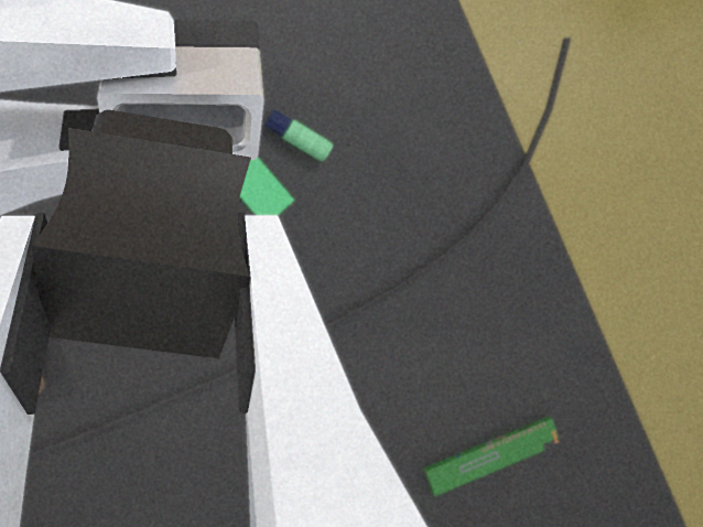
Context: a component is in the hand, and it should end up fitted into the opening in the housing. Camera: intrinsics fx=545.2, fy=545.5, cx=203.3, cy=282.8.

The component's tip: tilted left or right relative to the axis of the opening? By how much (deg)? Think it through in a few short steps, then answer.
Tip at [164, 137]
30 mm back along its center line: [143, 269]
If it were straight, that would be at [153, 269]
The difference has a component of 9.4 px left
At about 6.74 px/mm, that's 9.4 / 6.74 = 1.4 mm
Its back end leans asin(1.4 / 30) = 3° that way, so its tip points right
=> right, 3°
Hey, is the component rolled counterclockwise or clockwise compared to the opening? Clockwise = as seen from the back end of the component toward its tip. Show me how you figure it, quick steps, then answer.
Across its tip, its midline runs from [99, 127] to [227, 148]
Matched to the opening, that would run from [100, 135] to [228, 140]
So it's rolled about 9° clockwise
=> clockwise
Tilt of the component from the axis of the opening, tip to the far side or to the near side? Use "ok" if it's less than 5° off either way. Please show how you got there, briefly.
If it were straight, the component would be seen about 39° from end-on
It's seen about 40° from end-on
Its back end leans 40 - 39 = 1° to the far side, so its tip points to the near side
=> ok
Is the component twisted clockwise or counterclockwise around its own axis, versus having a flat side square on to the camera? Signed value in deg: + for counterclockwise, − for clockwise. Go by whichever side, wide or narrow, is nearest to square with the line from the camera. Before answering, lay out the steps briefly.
Across its tip, its midline runs from [99, 127] to [227, 148]
Square to the camera, that would run from [99, 126] to [226, 149]
So it's rolled about 1° counterclockwise
=> 1
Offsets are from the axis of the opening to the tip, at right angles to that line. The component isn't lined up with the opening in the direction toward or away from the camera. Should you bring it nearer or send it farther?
Farther
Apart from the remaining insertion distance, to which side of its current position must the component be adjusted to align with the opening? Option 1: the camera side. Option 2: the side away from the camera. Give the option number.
2
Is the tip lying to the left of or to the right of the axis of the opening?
left
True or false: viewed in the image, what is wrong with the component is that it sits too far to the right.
False
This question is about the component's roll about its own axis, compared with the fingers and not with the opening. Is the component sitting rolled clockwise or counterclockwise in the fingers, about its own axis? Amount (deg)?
clockwise, 8°
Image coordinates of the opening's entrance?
[181, 128]
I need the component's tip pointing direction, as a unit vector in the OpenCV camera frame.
[0.06, -0.81, 0.59]
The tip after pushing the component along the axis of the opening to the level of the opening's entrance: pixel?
[166, 107]
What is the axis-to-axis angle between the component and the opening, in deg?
3°
